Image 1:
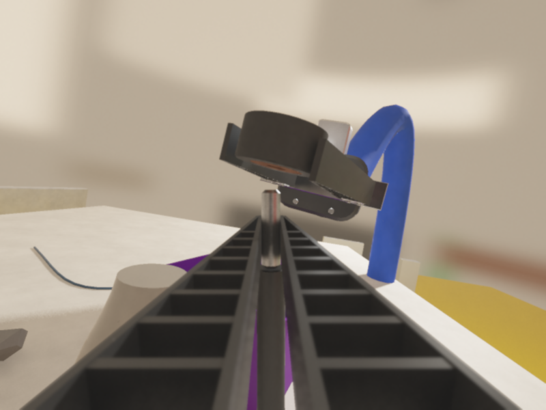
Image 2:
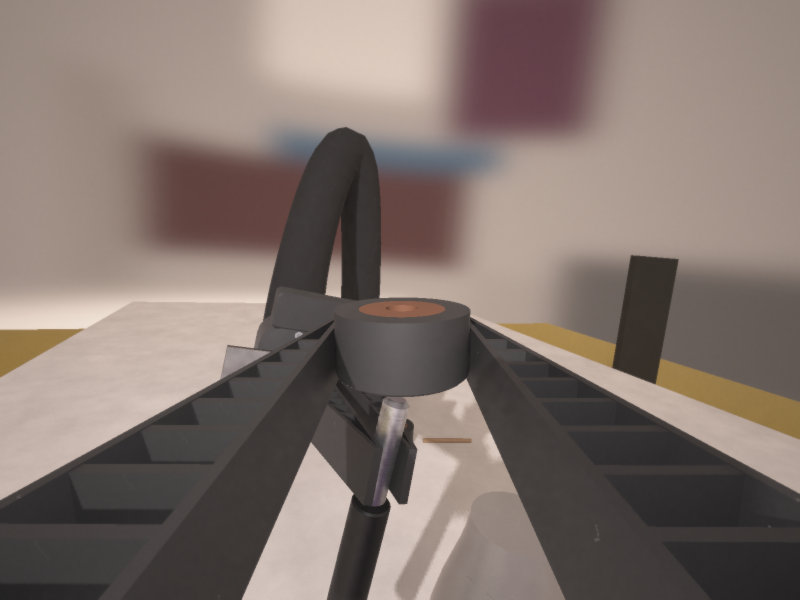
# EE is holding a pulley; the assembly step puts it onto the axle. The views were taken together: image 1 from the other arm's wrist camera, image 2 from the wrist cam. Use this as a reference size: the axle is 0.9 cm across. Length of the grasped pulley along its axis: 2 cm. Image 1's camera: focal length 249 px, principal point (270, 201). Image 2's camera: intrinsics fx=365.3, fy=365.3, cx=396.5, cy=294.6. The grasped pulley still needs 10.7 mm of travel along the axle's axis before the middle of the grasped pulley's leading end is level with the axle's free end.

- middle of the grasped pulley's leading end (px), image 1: (275, 167)
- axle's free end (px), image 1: (270, 189)
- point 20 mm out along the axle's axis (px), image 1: (270, 146)
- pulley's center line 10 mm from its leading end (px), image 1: (281, 147)
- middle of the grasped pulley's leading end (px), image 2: (402, 370)
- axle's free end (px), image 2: (397, 398)
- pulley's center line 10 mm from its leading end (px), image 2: (402, 339)
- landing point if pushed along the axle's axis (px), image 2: (394, 402)
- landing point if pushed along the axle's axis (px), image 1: (275, 189)

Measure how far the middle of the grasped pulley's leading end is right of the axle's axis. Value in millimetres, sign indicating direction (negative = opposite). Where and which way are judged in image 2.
-1

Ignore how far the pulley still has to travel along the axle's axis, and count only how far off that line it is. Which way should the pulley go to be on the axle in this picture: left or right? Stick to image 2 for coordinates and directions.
right

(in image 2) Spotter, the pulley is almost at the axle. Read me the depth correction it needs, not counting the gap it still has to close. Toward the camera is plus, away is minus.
-4 mm

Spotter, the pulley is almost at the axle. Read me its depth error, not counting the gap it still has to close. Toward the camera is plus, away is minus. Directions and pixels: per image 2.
+4 mm

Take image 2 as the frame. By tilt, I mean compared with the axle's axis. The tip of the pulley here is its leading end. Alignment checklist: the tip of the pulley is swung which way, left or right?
right

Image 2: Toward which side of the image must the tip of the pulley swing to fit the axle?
Left

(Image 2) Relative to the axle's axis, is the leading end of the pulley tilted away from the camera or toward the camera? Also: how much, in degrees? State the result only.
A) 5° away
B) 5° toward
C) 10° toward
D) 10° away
A

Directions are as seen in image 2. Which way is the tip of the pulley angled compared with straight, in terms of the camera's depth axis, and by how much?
Away from the camera, 5°

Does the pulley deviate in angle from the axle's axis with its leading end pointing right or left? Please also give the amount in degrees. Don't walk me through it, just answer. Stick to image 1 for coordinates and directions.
left, 14°

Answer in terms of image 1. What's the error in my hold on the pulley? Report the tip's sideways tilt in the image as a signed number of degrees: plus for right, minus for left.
-14°
